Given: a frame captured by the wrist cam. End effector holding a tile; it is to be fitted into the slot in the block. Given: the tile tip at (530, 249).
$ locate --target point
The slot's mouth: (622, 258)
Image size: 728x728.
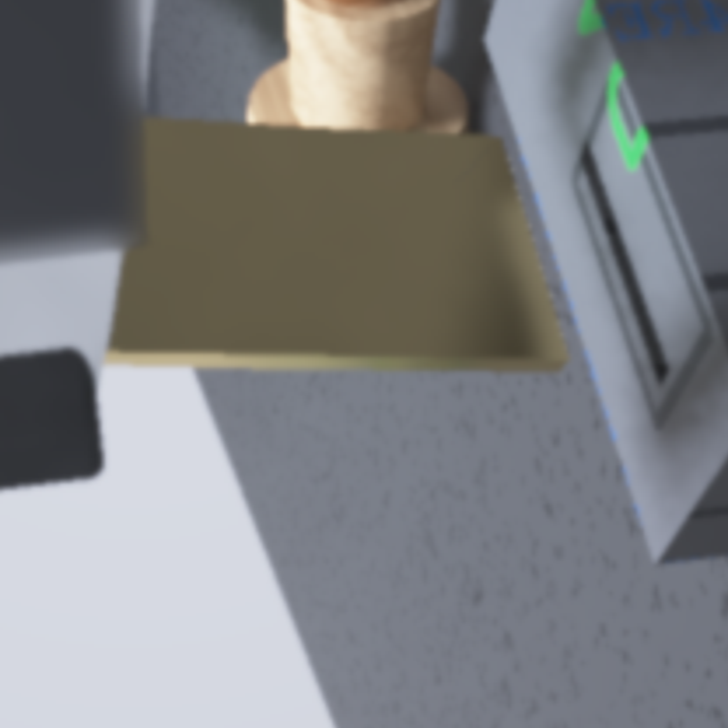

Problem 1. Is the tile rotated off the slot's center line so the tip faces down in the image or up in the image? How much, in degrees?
7° down

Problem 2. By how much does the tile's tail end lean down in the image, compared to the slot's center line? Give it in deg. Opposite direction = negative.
-7

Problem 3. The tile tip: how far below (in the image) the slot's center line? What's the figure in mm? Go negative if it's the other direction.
-2

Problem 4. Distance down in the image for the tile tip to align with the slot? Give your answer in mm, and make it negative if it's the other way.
2

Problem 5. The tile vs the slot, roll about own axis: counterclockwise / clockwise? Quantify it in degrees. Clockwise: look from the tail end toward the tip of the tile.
1° clockwise

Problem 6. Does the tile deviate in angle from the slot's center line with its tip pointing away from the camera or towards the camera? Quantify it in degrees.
11° away

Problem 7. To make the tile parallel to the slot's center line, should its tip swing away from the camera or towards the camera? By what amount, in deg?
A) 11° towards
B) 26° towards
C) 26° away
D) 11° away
A
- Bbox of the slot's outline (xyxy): [579, 138, 670, 388]
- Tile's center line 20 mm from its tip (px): (317, 242)
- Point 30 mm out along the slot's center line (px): (288, 291)
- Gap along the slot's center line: 8 mm
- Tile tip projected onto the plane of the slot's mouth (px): (621, 240)
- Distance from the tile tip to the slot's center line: 2 mm
